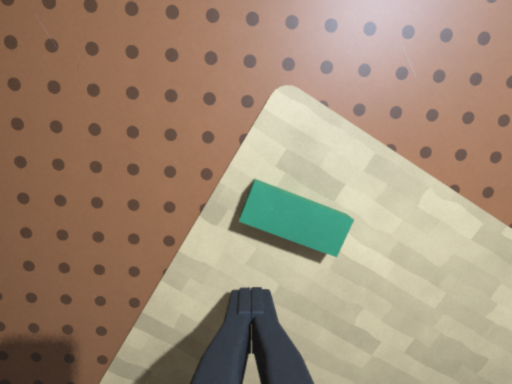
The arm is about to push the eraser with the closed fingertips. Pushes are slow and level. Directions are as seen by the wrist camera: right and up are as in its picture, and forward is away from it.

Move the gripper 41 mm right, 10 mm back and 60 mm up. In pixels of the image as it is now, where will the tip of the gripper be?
[328, 200]

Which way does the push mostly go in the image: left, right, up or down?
up

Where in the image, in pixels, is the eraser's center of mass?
[295, 217]

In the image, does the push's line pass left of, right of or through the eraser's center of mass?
Right of it

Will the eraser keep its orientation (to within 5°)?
No.

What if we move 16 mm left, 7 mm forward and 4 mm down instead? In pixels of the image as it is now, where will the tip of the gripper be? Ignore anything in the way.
[223, 307]

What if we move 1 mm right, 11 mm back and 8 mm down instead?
[252, 328]
